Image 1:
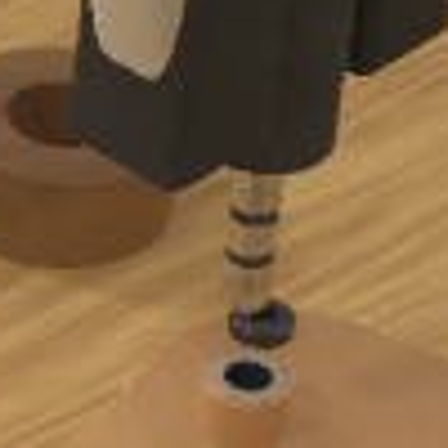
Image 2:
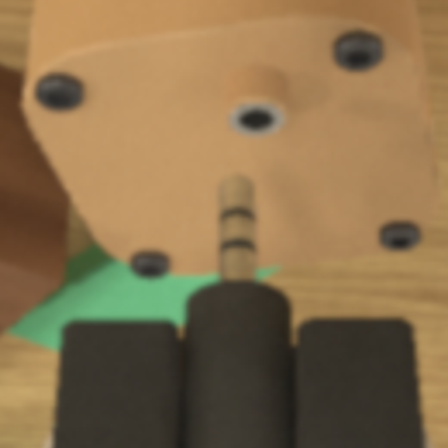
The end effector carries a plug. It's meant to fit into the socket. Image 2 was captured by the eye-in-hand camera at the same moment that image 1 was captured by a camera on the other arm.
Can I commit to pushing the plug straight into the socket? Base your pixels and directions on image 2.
No. Swing the plug's rear end 2 deg away from the camera, pivoting on its tip. Move the plug 2 mm right. Then slide it straight in.
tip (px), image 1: (243, 303)
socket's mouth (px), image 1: (248, 376)
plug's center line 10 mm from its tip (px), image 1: (257, 185)
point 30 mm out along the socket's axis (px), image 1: (306, 23)
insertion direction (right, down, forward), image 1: [-0.04, 0.71, 0.70]
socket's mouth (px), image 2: (256, 119)
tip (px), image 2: (237, 182)
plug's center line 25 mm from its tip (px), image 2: (238, 419)
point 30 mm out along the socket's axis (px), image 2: (260, 396)
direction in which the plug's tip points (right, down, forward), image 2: [0.00, -0.77, 0.63]
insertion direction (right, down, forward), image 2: [-0.01, -0.80, 0.60]
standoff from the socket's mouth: 8 mm
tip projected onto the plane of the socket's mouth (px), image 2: (237, 118)
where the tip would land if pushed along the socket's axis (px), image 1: (230, 387)
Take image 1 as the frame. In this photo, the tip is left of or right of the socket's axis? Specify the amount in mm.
left, 1 mm
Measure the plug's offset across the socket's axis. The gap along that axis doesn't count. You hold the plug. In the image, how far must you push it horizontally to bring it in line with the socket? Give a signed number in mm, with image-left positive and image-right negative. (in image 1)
-1 mm
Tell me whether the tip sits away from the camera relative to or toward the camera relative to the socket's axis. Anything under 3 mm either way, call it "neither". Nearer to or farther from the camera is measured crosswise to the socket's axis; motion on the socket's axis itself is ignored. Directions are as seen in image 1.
neither
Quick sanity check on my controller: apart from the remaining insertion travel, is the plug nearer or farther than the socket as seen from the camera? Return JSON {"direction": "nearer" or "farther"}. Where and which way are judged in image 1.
{"direction": "nearer"}
